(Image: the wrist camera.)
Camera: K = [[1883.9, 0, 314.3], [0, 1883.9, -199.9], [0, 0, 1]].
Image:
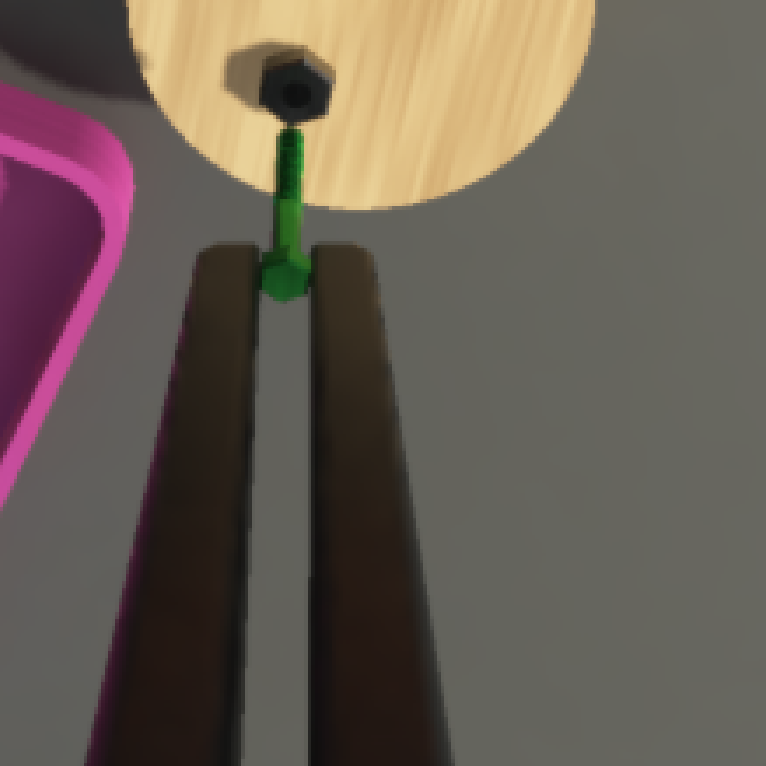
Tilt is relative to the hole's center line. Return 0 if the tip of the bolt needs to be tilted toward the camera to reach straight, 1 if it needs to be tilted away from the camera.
1
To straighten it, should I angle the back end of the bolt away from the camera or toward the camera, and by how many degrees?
Toward the camera, 2 degrees
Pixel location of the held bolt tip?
[290, 137]
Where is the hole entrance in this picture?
[296, 95]
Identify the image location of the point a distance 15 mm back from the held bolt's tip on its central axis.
[287, 220]
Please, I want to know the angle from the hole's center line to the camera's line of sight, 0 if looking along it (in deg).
29
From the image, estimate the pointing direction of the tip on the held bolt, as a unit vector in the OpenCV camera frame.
[0.01, -0.38, 0.92]
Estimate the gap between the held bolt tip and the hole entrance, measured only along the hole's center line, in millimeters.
8
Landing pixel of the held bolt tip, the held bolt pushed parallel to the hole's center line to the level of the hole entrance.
[291, 98]
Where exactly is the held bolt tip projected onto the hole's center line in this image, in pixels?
[295, 134]
